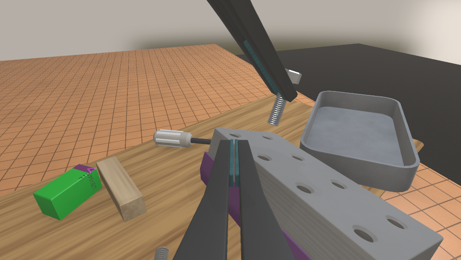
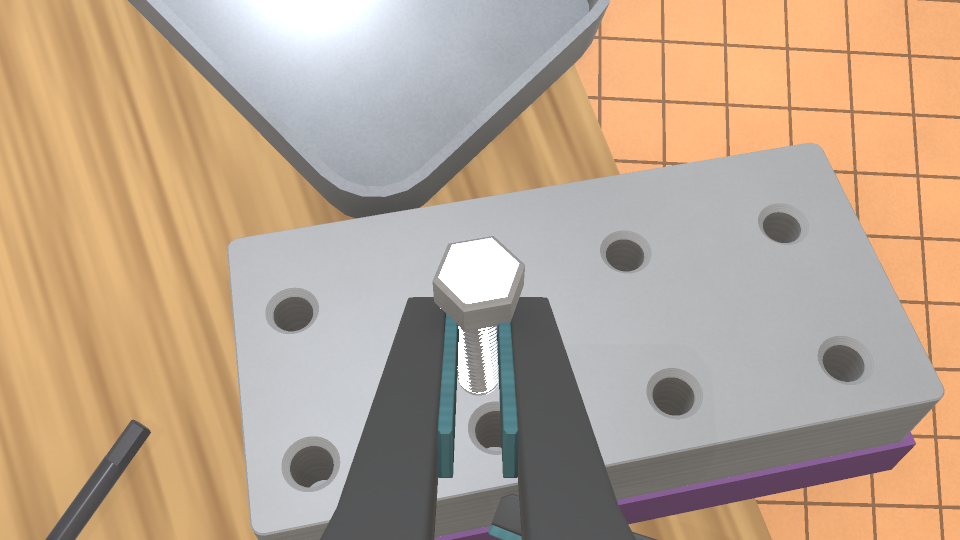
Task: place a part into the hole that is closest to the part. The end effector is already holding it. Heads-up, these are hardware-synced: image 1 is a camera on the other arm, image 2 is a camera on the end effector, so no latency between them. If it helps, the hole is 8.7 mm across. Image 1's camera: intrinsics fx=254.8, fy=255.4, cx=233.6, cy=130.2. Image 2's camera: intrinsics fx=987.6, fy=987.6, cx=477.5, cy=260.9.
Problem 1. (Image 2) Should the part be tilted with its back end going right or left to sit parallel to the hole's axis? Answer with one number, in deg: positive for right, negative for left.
0
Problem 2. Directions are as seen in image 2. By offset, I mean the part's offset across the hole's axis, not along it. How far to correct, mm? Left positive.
-3.6 mm
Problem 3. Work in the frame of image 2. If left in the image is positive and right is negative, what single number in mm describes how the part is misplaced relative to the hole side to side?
+3.6 mm
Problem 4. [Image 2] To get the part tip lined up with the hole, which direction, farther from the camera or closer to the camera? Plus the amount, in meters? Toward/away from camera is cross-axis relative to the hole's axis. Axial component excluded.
0.0001 m closer
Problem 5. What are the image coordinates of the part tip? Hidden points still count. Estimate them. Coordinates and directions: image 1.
(272, 124)
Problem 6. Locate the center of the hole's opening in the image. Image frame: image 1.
(263, 156)
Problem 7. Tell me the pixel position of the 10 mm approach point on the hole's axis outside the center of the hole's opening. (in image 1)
(268, 143)
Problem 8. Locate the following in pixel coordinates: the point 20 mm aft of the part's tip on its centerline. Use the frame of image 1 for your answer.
(282, 95)
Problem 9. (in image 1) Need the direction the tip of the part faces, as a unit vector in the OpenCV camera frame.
[-0.29, 0.92, 0.28]
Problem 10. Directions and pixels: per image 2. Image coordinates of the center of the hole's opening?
(496, 427)
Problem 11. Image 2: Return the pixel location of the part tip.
(478, 376)
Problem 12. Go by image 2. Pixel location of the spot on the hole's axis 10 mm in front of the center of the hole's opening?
(497, 407)
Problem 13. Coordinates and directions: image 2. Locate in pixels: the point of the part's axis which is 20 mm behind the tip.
(479, 323)
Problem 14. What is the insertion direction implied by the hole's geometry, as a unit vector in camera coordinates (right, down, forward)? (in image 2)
[0.00, 0.54, 0.84]
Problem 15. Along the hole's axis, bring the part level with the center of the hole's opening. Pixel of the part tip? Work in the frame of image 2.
(478, 426)
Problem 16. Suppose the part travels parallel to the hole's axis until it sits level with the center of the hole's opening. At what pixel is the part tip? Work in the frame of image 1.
(261, 154)
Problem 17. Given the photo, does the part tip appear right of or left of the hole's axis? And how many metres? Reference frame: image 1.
0.0019 m left
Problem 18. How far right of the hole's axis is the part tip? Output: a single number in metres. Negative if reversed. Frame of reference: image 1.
-0.0019
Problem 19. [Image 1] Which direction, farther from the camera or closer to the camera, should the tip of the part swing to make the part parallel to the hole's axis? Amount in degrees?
0°
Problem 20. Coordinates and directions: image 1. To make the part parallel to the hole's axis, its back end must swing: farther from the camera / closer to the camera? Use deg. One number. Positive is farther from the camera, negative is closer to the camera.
0
